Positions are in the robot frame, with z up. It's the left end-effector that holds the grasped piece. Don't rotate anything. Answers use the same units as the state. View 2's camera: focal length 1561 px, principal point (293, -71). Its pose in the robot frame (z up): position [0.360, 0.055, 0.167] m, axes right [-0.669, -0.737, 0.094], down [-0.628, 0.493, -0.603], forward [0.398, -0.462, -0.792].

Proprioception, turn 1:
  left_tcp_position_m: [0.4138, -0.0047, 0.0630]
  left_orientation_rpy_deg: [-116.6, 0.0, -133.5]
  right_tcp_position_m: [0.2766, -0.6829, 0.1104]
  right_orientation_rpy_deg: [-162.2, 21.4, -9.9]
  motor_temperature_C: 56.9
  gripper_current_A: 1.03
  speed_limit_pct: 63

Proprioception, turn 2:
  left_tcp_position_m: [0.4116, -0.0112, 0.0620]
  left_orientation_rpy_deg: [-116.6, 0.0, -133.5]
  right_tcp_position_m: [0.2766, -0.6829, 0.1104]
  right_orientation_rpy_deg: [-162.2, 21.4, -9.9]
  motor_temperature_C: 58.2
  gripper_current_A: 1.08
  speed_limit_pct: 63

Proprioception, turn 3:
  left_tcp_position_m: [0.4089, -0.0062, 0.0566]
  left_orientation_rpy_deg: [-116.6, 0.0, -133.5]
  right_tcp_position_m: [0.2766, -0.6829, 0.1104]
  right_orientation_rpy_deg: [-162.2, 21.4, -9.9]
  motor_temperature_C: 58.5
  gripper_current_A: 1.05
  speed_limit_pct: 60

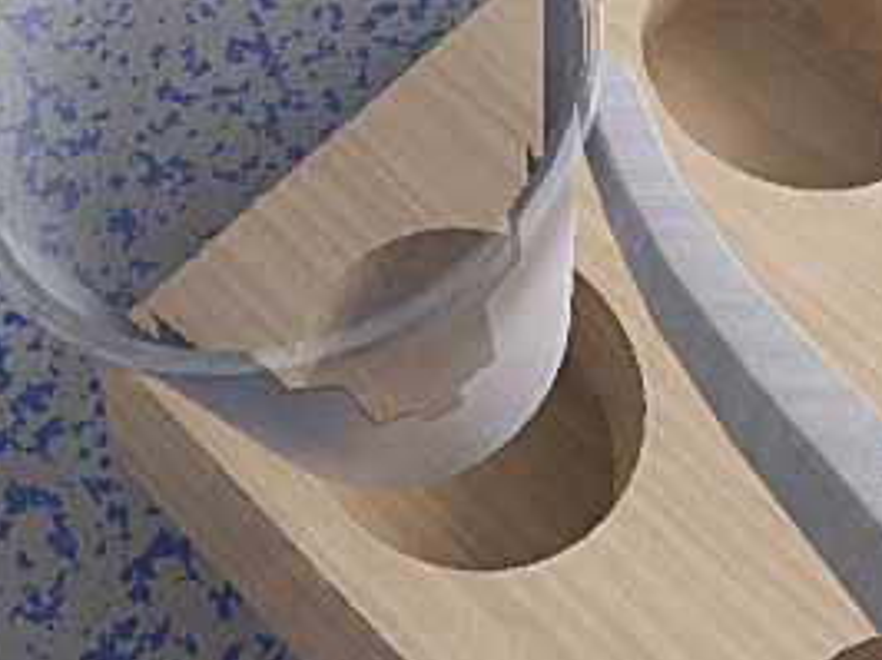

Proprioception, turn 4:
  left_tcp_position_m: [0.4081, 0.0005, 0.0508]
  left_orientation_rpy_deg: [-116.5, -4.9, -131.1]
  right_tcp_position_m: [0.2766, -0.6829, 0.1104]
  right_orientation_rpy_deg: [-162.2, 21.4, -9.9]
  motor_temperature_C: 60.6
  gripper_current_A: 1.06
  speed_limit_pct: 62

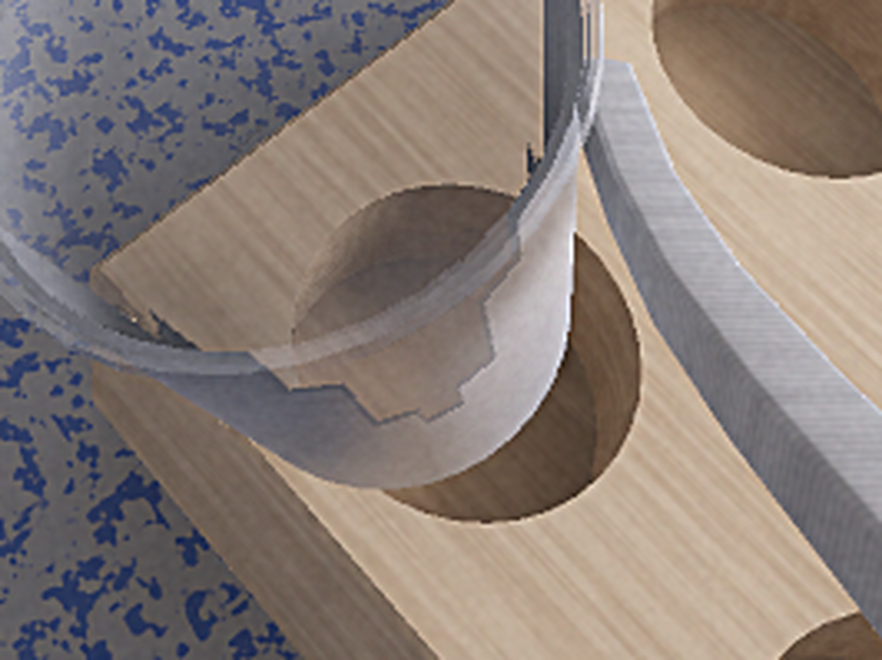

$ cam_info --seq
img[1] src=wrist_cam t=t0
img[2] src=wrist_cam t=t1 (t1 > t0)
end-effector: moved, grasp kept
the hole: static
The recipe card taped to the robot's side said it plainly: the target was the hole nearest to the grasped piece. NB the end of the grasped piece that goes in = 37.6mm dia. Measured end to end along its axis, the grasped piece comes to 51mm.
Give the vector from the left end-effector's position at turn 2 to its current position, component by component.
[-0.0035, 0.0117, -0.0112]
